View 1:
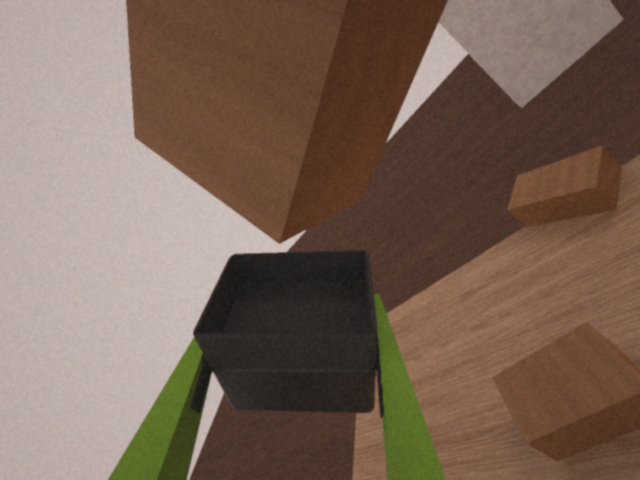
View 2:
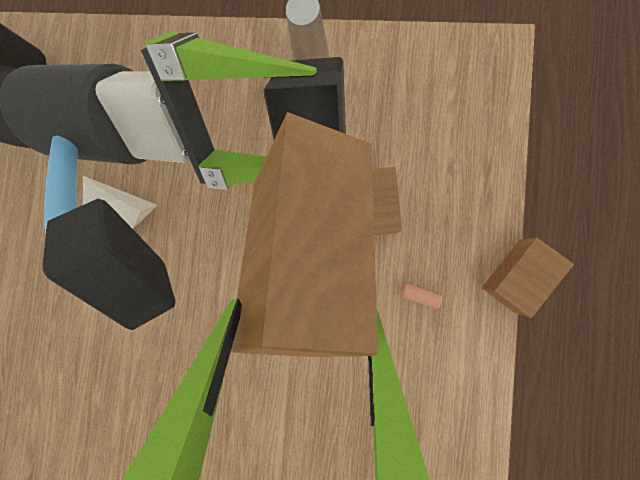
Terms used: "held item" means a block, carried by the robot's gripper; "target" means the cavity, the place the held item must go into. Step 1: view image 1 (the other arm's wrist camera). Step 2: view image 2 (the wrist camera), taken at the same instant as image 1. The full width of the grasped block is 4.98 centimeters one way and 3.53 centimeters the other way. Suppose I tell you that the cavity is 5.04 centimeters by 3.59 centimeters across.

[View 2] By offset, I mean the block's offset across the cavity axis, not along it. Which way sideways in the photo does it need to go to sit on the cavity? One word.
left

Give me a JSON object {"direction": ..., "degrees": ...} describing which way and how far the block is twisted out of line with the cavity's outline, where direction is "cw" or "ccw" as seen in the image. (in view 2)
{"direction": "cw", "degrees": 32}

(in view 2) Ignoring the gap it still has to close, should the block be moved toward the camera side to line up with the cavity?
No

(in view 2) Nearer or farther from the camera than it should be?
nearer

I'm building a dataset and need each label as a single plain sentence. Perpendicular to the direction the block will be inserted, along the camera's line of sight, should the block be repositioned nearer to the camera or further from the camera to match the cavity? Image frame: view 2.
It should be repositioned further from the camera.

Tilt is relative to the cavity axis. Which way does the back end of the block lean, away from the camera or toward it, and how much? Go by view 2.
Away from the camera, 20 degrees.

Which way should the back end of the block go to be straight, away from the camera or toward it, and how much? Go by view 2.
Toward the camera, 20 degrees.

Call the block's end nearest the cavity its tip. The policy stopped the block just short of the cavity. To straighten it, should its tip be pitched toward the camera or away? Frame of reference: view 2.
Its tip should be pitched away from the camera.

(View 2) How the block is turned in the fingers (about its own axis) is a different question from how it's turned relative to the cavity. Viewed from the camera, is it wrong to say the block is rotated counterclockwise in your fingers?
Yes

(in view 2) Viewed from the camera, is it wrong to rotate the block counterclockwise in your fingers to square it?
No

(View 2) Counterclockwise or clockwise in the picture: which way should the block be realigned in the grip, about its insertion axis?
counterclockwise

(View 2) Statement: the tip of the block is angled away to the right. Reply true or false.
false

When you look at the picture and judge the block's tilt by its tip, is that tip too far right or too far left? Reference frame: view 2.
The tip is too far left.
